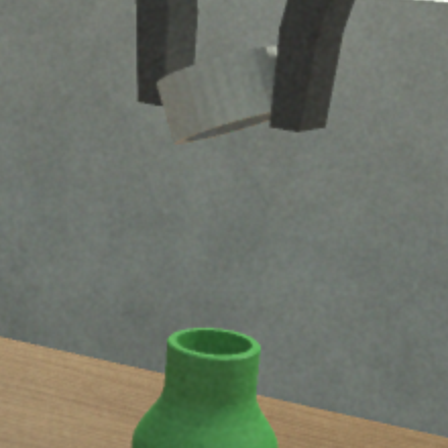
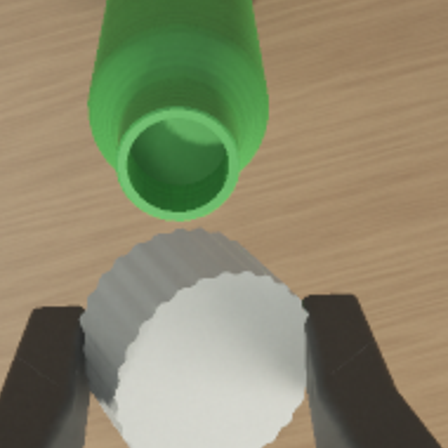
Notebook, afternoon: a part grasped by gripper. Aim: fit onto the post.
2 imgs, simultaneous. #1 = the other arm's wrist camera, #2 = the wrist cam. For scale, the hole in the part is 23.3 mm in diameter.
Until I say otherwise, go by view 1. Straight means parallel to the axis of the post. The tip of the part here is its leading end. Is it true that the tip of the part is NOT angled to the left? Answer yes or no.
yes
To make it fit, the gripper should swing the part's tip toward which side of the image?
Left
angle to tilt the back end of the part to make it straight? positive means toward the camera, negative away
+14°
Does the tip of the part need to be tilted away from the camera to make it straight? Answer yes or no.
yes
